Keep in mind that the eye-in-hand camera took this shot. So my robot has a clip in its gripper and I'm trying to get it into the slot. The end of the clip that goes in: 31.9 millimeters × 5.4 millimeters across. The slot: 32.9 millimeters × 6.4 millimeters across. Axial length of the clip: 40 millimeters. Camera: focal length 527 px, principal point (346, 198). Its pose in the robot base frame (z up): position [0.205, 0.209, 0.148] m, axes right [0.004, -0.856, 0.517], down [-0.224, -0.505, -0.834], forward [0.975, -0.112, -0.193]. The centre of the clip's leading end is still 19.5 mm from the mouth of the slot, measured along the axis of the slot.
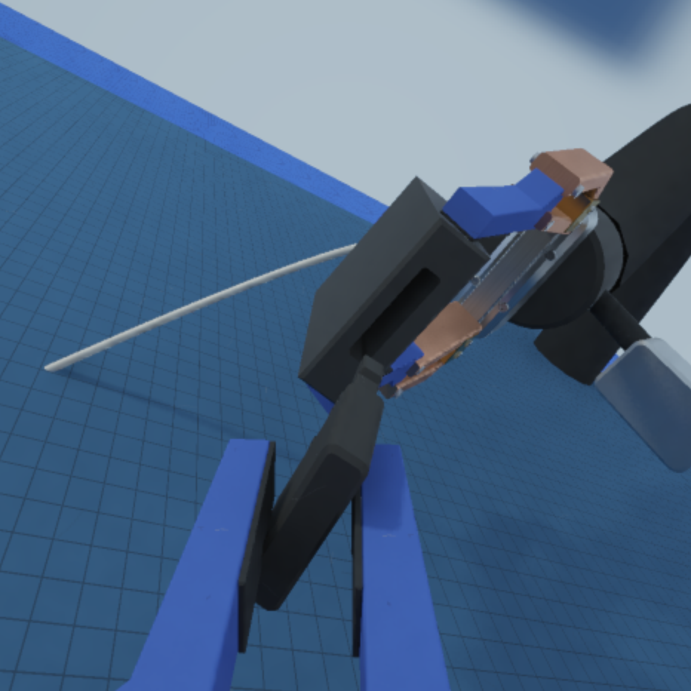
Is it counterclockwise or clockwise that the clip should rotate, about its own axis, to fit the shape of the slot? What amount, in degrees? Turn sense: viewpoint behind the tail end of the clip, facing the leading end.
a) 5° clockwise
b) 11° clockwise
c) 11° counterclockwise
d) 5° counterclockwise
b
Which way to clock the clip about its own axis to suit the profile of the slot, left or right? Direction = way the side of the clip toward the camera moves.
Right
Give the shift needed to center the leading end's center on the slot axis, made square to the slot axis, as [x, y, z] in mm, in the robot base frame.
[-0.2, -3.2, 18.6]
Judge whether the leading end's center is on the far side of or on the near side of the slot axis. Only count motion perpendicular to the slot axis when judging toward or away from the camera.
Far side
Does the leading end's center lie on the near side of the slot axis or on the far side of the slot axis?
Far side
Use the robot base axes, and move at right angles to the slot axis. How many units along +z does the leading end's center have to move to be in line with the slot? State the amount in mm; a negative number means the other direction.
19
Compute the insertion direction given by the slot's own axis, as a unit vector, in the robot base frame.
[1.00, -0.02, 0.01]
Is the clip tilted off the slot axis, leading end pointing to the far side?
Yes
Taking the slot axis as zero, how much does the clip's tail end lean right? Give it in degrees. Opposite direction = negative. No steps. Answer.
-10
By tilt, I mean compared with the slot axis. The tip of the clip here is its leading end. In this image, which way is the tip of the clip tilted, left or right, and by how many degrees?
Right, 10 degrees
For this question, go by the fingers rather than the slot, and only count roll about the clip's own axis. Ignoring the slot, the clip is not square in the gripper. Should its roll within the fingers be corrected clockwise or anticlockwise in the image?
Anticlockwise
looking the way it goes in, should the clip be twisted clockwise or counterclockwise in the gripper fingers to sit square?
counterclockwise
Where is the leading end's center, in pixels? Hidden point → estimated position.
(346, 406)
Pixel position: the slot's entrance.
(393, 316)
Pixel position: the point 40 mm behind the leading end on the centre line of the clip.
(299, 533)
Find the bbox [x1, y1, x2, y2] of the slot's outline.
[346, 265, 442, 365]
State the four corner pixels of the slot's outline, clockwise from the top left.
(424, 265), (442, 280), (364, 365), (346, 352)
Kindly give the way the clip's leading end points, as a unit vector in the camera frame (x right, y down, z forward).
[0.20, -0.16, 0.97]
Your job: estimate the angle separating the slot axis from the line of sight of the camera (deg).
26°
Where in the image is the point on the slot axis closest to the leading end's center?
(398, 353)
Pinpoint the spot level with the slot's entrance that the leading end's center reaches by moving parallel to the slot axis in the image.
(348, 363)
